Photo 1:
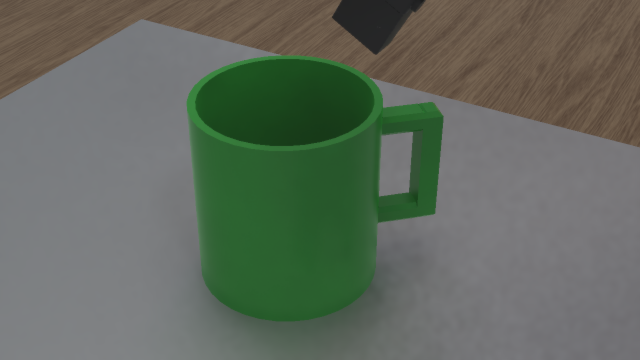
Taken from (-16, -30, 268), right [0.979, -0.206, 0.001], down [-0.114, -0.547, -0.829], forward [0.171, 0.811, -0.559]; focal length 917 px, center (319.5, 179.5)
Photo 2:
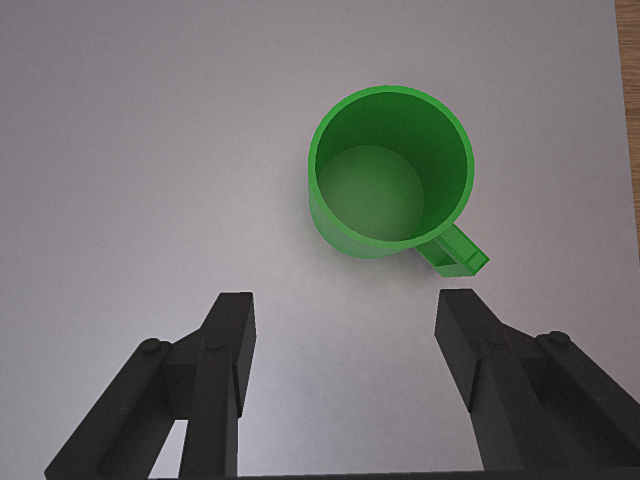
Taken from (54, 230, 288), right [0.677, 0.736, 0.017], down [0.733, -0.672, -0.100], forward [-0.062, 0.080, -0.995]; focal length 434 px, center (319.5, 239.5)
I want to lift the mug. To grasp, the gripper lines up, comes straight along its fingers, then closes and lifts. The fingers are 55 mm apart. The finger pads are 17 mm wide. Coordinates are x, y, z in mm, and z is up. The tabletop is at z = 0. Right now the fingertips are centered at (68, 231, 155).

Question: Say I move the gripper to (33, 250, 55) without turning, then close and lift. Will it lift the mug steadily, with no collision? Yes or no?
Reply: No

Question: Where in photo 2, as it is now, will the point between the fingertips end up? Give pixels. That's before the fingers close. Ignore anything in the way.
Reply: (313, 228)

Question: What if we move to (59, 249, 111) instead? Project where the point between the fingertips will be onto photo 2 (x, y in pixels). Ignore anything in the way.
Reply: (355, 260)

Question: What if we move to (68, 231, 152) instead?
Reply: (345, 313)
